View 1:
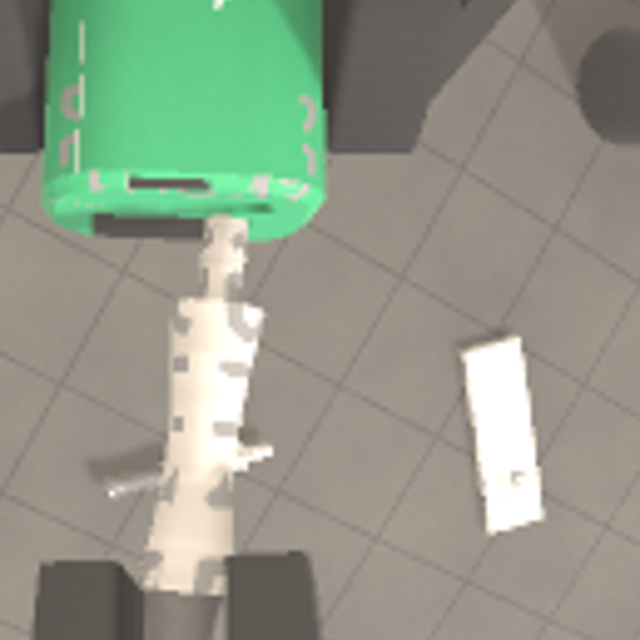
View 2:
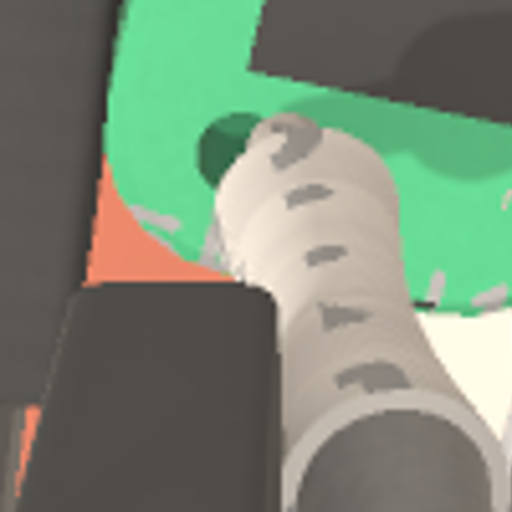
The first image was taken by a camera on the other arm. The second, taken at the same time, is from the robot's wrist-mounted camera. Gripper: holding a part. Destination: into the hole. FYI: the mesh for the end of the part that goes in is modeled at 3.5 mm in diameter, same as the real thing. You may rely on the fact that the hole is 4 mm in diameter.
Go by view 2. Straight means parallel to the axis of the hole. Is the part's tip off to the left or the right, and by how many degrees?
The left, 5.6°
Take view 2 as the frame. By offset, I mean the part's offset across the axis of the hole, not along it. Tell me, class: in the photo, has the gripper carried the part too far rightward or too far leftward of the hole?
It has carried it too far rightward.
